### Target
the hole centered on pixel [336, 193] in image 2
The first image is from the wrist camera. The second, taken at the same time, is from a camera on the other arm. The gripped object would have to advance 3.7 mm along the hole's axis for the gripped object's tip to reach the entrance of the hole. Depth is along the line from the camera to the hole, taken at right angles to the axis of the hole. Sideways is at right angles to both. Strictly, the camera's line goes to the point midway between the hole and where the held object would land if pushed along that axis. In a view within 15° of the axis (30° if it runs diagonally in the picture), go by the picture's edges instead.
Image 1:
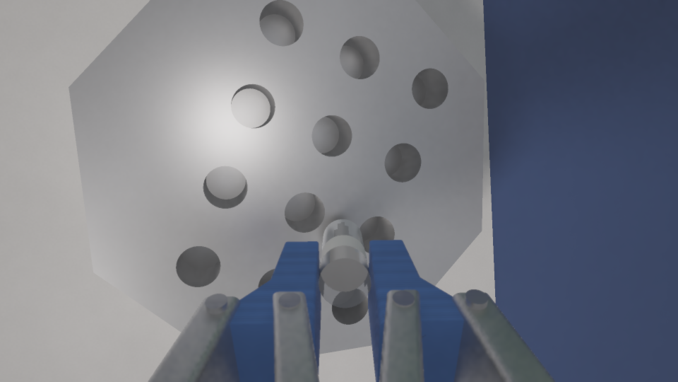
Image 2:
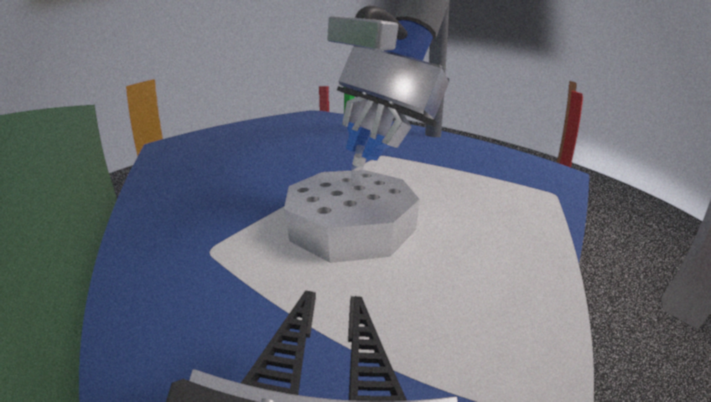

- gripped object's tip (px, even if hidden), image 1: (342, 237)
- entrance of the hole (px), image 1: (332, 136)
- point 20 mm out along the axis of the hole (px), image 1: (347, 137)
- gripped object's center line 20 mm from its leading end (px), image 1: (343, 256)
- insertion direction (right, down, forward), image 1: [-0.24, -0.15, 0.96]
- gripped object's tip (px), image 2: (355, 179)
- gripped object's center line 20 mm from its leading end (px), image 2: (358, 164)
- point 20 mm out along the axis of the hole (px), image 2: (336, 175)
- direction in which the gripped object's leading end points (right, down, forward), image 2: [-0.20, 0.82, 0.54]
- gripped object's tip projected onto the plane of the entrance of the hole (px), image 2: (355, 182)
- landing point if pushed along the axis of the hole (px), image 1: (339, 234)
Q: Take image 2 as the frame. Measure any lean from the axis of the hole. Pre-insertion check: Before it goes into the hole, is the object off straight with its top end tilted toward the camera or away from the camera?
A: Its top end is tilted 8° toward the camera.
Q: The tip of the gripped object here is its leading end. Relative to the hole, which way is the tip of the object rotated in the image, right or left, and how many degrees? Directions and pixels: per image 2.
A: Left, 11 degrees
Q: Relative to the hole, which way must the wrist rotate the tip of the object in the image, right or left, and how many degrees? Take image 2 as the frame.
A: Right, 11 degrees
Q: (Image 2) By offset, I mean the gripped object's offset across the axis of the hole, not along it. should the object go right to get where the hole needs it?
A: no
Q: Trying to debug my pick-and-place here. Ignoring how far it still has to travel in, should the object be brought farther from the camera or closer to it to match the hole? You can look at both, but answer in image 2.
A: Closer
